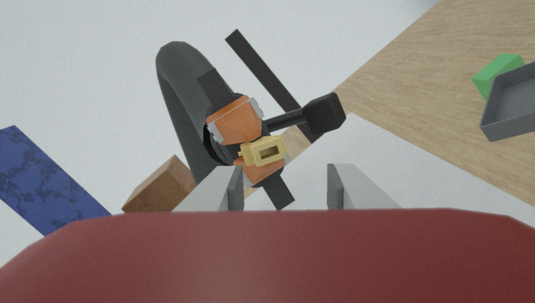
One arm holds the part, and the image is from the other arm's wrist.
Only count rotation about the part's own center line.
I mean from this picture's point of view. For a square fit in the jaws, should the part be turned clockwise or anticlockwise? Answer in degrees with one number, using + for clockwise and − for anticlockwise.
-13

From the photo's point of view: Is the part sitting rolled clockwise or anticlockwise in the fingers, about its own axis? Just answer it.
clockwise

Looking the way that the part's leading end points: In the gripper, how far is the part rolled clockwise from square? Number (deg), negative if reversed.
-13

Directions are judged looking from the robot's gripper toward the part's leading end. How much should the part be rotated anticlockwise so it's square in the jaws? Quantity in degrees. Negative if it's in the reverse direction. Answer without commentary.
-13
